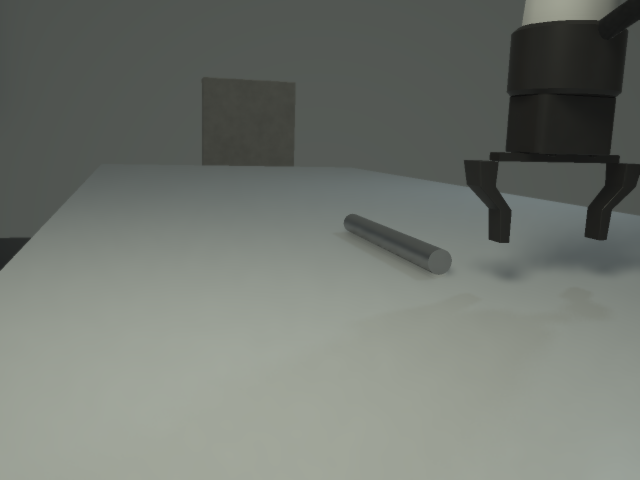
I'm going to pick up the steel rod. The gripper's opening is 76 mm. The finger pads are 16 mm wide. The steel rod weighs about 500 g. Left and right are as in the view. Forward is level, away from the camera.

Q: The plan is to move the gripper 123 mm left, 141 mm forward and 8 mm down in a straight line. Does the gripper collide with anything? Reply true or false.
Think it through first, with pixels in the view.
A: Path of the gripper's tip: [548, 239] to [364, 219]
Height above the table: 32 mm to 24 mm
Nothing is in the way.
Answer: false
